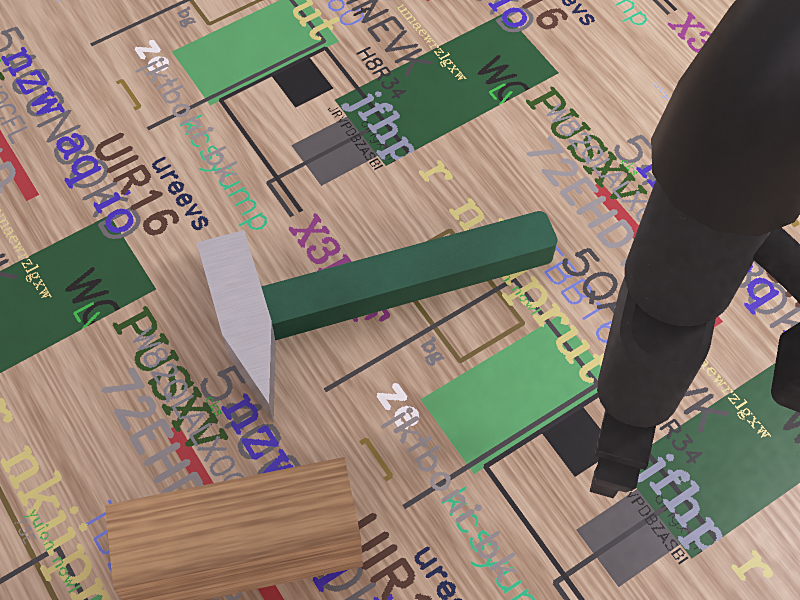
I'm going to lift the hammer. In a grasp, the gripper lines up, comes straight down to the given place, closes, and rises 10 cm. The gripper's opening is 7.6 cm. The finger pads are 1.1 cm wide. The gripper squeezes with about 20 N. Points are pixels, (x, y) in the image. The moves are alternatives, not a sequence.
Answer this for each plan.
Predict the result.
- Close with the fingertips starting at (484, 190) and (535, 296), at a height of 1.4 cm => It swings in the fingers, since they grip too far from its center of mass.
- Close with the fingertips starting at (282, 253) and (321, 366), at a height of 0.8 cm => It's held firmly, and lifts cleanly.
